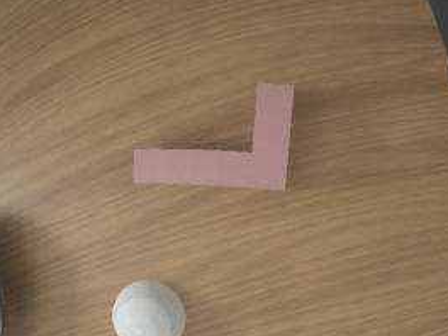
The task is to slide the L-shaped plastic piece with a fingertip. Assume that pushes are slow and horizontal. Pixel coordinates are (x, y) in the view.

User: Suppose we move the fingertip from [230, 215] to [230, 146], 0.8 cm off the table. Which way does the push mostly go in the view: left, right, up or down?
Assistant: up

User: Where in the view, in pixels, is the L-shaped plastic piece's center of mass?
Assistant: [230, 152]

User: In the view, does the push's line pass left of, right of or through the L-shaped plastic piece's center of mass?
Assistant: Through it

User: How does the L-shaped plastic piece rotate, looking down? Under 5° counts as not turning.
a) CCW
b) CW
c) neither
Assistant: c
